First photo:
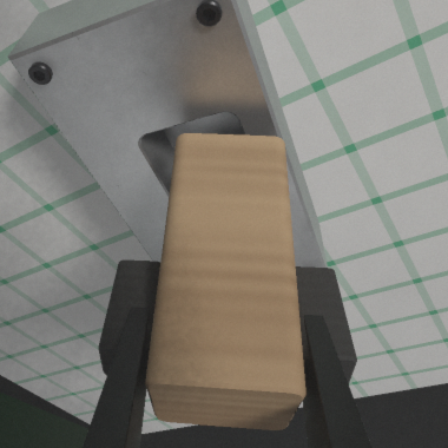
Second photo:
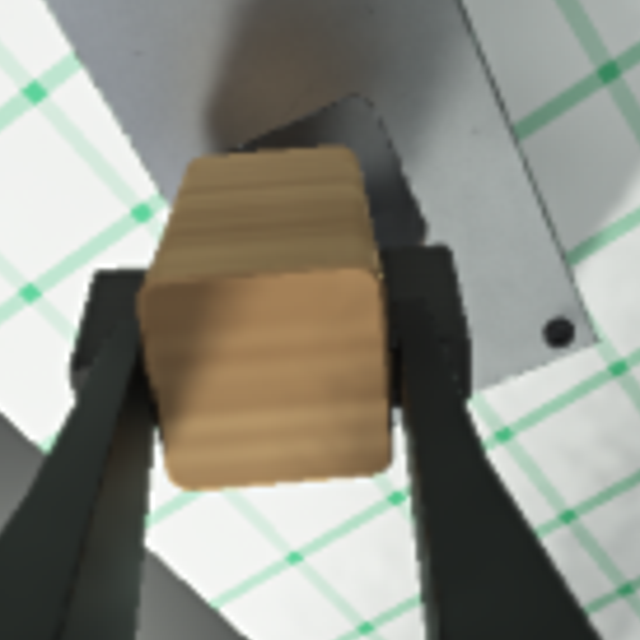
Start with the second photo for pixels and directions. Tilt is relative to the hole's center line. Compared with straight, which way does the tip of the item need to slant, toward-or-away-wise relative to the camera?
Toward the camera

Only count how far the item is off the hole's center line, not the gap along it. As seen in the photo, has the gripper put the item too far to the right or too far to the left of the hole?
It has put it too far to the left.

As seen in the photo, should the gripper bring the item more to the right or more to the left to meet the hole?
It should bring it more to the right.

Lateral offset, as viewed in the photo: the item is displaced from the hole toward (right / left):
Left

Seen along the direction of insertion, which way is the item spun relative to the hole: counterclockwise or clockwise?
It's spun clockwise.

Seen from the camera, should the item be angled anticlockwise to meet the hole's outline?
Yes

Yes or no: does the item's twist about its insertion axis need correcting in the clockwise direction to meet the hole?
No

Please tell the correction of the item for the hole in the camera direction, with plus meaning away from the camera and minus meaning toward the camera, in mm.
-2.8 mm

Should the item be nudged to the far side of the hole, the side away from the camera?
No

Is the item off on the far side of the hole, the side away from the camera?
Yes
